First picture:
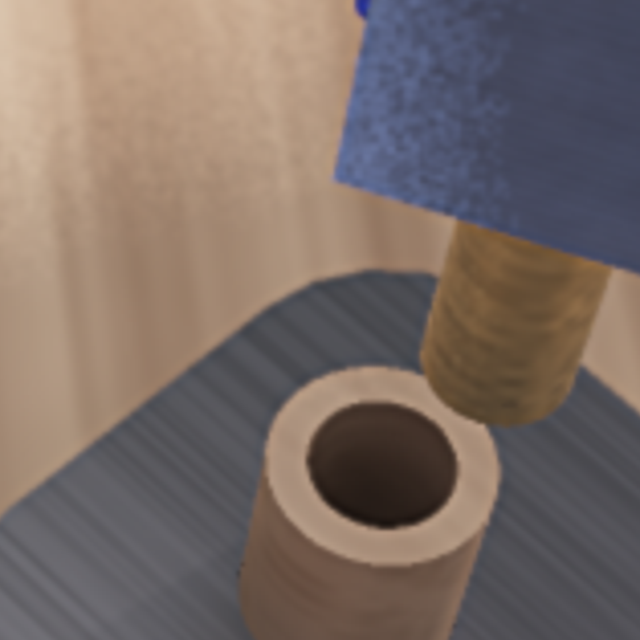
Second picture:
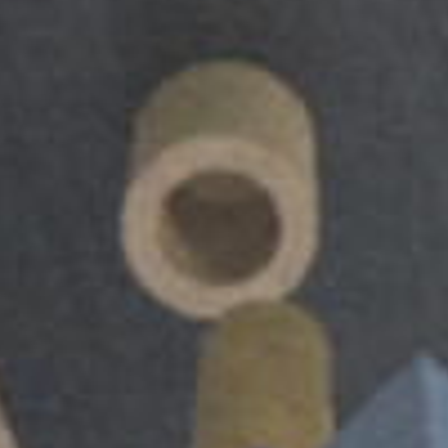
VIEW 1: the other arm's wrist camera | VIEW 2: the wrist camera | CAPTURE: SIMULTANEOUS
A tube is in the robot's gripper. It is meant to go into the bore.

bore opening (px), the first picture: [382, 464]
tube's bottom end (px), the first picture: [497, 360]
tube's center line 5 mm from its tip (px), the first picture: [519, 291]
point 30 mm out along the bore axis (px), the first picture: [504, 10]
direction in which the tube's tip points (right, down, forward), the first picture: [-0.02, 0.46, 0.89]
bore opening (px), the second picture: [219, 228]
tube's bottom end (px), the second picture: [265, 358]
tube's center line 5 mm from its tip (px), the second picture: [262, 409]
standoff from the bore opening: 10.0 mm
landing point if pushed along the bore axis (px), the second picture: [265, 271]
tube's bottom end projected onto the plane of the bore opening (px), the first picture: [457, 490]
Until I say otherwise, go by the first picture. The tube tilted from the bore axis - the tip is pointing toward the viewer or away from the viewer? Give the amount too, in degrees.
2° away
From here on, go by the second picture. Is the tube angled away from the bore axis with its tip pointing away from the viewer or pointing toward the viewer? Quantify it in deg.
1° toward
